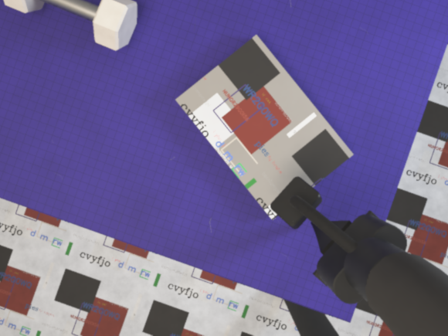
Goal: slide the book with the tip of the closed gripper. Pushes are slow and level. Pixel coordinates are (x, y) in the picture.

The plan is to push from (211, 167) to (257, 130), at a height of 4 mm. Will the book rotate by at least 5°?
No
